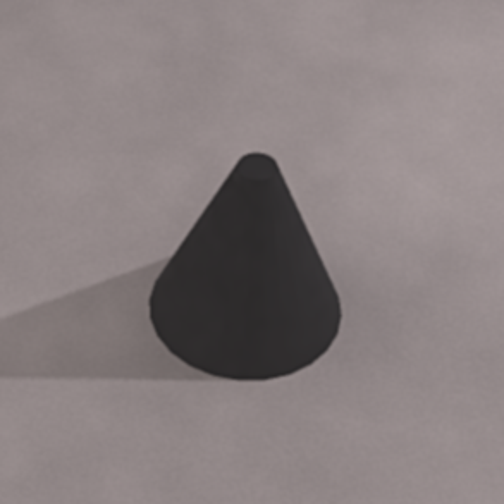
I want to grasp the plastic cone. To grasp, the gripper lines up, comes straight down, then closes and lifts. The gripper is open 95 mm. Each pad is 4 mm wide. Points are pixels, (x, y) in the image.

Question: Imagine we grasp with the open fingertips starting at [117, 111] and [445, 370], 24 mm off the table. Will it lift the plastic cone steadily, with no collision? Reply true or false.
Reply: true
